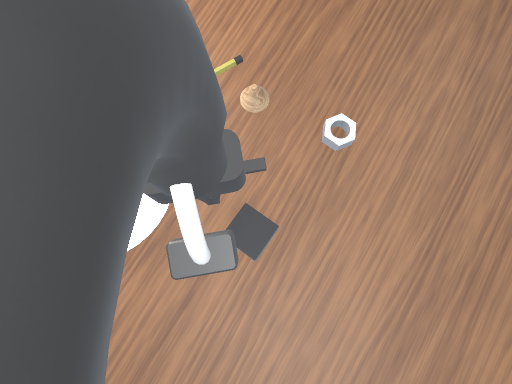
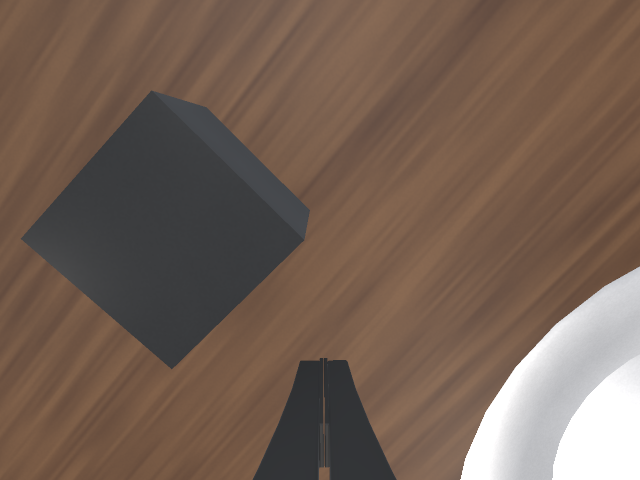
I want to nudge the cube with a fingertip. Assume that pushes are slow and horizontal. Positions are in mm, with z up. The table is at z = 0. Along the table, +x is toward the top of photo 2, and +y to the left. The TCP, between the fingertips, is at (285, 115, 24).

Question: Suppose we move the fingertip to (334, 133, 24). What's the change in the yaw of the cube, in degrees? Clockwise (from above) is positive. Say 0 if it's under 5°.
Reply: -29

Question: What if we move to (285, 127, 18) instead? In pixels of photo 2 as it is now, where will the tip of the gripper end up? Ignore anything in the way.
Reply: (285, 366)
